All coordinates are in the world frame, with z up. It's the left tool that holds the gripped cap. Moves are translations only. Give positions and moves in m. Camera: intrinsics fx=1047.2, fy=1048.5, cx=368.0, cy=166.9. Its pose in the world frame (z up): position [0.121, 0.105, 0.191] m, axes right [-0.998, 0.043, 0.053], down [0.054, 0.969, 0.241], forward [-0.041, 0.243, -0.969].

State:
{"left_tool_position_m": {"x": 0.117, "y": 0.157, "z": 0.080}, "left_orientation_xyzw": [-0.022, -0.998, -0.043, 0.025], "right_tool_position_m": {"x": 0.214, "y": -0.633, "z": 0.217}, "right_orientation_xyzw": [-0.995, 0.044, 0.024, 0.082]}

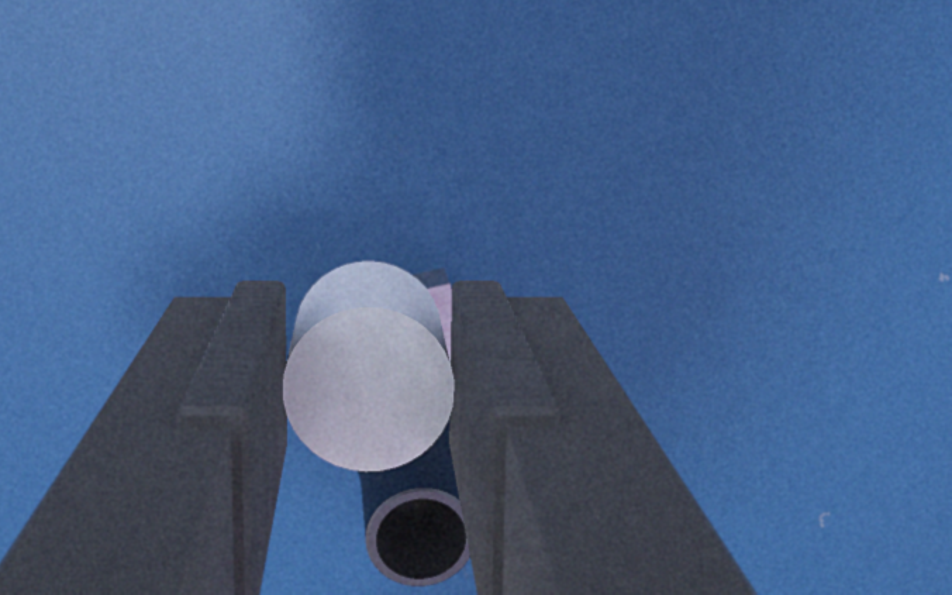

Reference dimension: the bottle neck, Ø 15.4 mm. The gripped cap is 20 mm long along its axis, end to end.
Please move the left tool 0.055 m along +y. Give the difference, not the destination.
{"x": 0.000, "y": 0.055, "z": 0.000}
